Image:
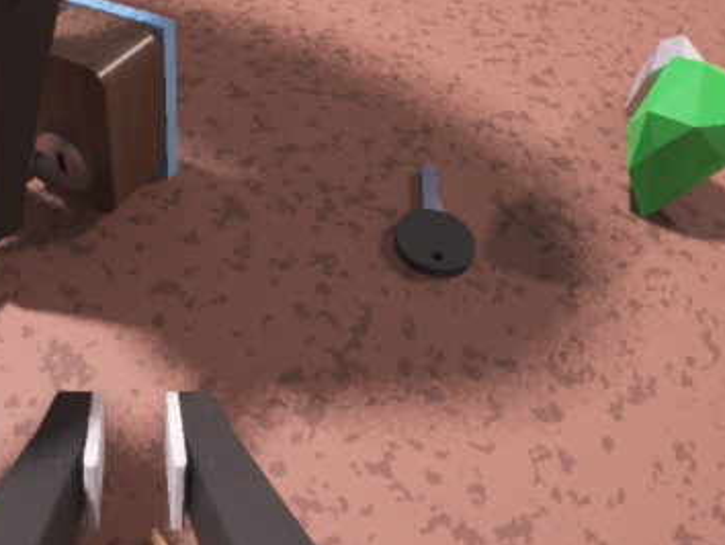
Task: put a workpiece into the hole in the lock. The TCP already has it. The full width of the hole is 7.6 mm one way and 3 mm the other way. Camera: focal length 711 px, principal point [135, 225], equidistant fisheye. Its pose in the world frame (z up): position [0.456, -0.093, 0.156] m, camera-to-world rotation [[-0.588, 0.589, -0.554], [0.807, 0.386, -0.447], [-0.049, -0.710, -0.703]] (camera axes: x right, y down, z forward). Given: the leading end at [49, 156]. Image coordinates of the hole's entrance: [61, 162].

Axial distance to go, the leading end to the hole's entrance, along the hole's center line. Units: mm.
1.9 mm

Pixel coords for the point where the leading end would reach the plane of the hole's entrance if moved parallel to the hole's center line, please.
[53, 153]

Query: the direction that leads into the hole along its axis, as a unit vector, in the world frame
[-1.00, 0.00, 0.00]

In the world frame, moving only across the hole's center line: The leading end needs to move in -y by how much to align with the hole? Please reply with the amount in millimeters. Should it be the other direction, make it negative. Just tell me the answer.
-2.8

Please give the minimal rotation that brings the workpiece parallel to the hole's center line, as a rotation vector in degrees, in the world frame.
[0, -1, 3]

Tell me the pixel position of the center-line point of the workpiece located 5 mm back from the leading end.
[38, 165]

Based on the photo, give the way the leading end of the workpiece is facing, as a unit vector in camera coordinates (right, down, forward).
[0.63, -0.58, 0.52]

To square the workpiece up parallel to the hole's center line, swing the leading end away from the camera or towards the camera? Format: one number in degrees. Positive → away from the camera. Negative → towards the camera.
2

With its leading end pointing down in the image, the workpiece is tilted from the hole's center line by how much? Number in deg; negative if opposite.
2

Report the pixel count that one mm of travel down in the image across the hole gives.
3.3

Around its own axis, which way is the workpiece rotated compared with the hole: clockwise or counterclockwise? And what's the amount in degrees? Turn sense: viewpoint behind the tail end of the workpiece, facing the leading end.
Can't tell exactly from this view: somewhere between 16° clockwise and 22° counterclockwise. I'd look again from closer, or from another side.

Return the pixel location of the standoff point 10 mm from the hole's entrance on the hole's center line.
[40, 180]

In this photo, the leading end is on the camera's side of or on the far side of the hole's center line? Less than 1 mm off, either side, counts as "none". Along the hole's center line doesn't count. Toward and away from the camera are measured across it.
none
